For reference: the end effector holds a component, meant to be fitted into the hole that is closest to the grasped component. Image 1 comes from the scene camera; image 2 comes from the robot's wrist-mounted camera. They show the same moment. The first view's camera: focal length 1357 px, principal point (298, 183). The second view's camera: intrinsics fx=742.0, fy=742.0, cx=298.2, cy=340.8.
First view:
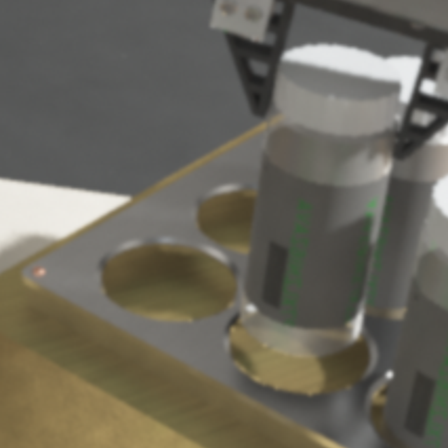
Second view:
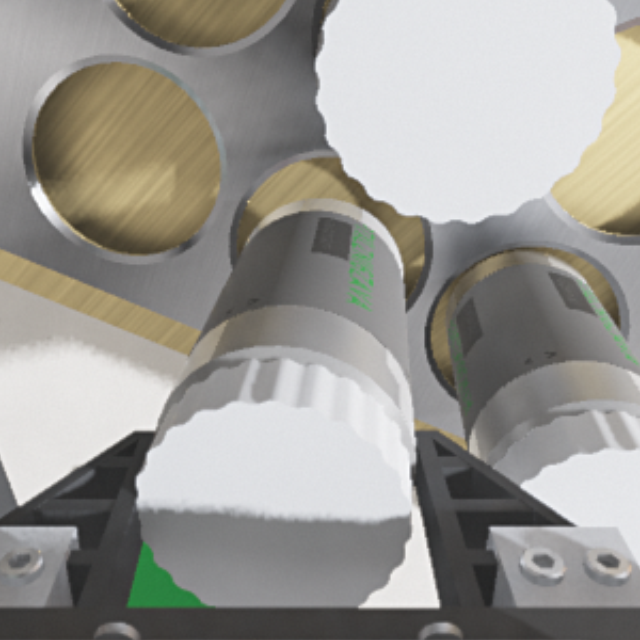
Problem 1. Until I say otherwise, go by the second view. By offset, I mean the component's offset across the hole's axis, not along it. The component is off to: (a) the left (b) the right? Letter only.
a

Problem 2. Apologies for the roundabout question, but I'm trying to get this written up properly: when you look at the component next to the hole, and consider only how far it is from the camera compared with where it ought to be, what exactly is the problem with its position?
It's too far from the camera

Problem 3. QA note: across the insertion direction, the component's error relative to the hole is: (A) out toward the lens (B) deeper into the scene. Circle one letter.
B
